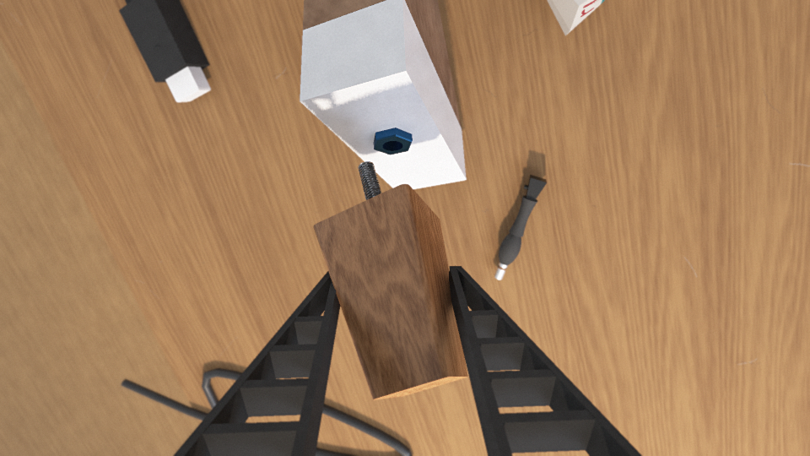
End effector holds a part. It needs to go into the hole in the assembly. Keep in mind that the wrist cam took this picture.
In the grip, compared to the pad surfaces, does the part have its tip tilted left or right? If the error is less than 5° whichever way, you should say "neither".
Left
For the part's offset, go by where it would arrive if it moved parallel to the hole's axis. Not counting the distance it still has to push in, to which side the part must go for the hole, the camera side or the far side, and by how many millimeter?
To the far side, 1.9 mm.
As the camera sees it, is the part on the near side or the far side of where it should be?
the near side
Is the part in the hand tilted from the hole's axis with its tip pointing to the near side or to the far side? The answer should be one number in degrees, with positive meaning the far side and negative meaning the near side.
+11.1
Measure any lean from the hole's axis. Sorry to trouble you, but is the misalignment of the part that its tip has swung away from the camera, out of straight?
Yes
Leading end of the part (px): (366, 166)
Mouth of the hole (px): (392, 146)
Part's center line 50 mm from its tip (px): (400, 299)
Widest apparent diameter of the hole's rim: 21 px
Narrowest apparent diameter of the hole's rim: 10 px
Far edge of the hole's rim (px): (392, 150)
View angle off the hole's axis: 61.7°
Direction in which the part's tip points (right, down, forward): [-0.24, -0.86, 0.44]
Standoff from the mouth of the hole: 8.7 mm
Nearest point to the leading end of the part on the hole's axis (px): (393, 167)
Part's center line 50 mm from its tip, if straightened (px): (367, 309)
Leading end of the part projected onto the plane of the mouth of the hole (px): (365, 143)
